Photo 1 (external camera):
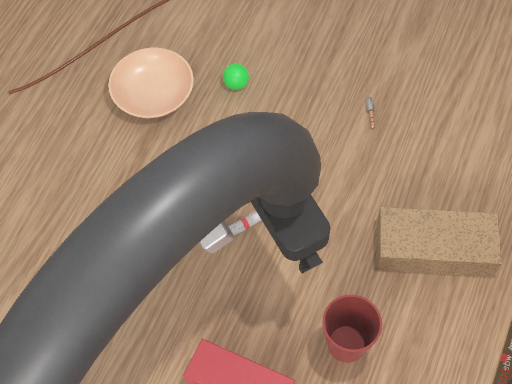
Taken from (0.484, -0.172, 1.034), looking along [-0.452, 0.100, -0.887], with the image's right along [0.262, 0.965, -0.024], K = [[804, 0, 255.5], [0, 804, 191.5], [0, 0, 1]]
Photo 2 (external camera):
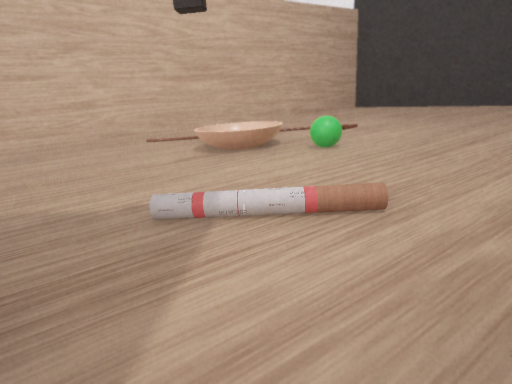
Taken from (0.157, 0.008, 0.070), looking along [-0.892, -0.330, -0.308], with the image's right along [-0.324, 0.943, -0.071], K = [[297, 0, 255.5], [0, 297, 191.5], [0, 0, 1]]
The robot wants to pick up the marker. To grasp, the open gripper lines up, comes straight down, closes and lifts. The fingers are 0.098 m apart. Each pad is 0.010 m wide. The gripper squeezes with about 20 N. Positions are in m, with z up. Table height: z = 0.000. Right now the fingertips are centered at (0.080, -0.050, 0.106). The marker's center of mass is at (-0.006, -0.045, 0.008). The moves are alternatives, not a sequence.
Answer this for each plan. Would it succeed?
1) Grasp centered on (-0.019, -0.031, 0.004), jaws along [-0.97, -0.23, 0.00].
Yes
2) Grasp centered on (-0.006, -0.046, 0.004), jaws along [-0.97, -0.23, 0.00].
Yes
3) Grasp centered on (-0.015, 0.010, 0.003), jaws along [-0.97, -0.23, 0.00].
Yes
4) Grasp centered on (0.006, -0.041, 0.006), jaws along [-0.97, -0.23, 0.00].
Yes
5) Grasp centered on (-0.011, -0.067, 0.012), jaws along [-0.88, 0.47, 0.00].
No
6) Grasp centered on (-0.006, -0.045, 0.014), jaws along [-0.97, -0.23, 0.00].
No
